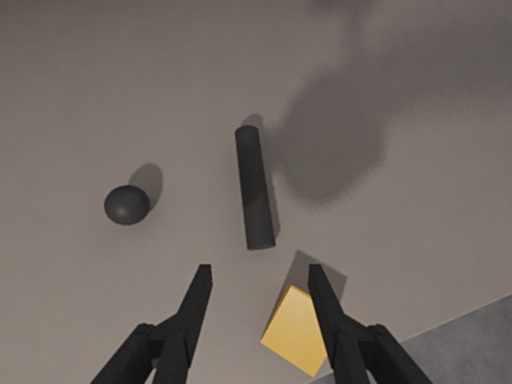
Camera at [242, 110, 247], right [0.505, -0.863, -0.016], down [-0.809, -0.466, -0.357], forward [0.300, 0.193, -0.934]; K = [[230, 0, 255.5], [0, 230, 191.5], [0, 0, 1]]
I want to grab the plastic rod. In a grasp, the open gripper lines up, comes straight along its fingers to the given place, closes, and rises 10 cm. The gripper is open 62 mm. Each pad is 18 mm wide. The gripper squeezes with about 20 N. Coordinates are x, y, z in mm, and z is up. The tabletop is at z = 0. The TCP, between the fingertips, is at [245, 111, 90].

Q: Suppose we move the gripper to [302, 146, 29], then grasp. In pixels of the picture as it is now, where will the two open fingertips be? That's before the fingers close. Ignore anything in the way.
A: [227, 205] and [289, 204]

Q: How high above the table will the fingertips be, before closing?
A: 29 mm

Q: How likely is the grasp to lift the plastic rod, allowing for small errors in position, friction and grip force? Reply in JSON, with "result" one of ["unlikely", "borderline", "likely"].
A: {"result": "borderline"}

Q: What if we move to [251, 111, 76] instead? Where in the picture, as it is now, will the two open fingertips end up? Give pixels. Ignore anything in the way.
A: [220, 267] and [308, 267]

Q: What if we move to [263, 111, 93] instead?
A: [226, 250] and [321, 249]
